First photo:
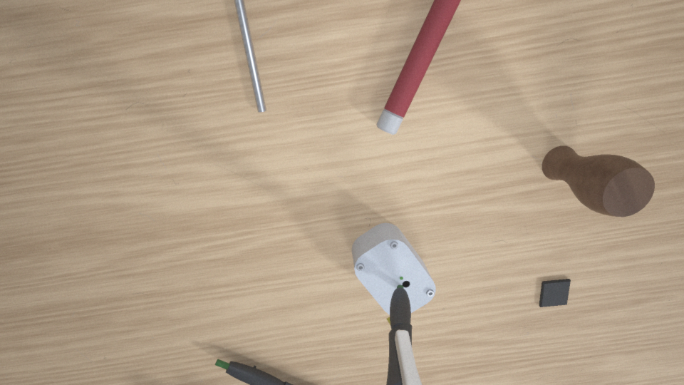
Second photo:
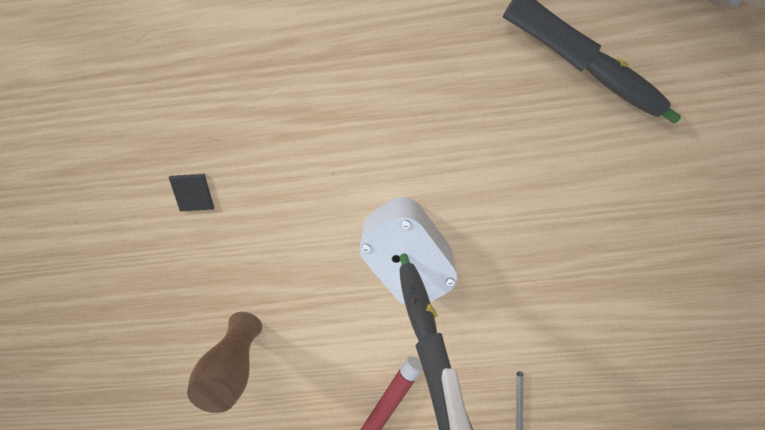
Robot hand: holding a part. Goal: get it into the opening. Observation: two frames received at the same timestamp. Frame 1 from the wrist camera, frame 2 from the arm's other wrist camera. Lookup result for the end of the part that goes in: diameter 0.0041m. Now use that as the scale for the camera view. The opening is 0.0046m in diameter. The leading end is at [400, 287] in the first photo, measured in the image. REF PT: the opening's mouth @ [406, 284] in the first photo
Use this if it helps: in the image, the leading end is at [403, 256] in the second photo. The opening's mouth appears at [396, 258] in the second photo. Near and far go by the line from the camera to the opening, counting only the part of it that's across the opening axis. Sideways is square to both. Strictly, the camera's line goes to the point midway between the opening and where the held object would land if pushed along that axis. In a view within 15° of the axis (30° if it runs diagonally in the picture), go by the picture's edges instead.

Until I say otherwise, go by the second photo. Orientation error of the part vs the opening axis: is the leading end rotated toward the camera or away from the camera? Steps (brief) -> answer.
Leading end at [403, 256]
50 mm back along its center line: [429, 343]
If it were straight, that would be at [404, 328]
The difference has a component of 18.3 px away from the camera
At about 2.0 px/mm, that's 18.3 / 2.0 = 9.2 mm
Its rear end leans asin(9.2 / 50) = 11° that way, so its leading end points toward the camera
So: Toward
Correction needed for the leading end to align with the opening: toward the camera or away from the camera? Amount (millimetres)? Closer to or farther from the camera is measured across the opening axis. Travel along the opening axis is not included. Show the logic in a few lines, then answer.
The second photo: leading end at [403, 256], opening at [396, 258]
The first photo: leading end at [400, 287], opening at [406, 284]
Let g be the gap along the axis, d the offset away from the second photo's camera, and s the offset to the right in the second photo
s ≈ 3.5 mm
In the second photo it looks -1.3 mm out along the axis: 0.54 g + 0.84 d - 0.01 s = -1.3
In the first photo it looks 0.9 mm out along the axis: 0.57 g - 0.77 d - 0.28 s = 0.9
Solving: g = 0.7 mm, d = -1.9 mm
So: 1.9 mm away
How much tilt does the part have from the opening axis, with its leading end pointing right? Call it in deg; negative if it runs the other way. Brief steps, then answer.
Leading end at [403, 256]
50 mm back along its center line: [429, 343]
If it were straight, that would be at [404, 328]
The difference has a component of 26.0 px right
At about 2.64 px/mm, that's 26.0 / 2.64 = 9.8 mm
Its rear end leans asin(9.8 / 50) = 11° that way, so its leading end points left
So: -11
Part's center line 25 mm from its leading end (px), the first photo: [400, 307]
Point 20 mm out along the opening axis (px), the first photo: [414, 305]
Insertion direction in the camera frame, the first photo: [-0.04, -0.34, 0.94]
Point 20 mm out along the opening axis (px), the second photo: [395, 283]
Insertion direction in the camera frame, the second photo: [0.04, -0.46, 0.89]
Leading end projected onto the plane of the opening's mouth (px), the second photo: [403, 255]
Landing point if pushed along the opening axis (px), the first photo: [400, 287]
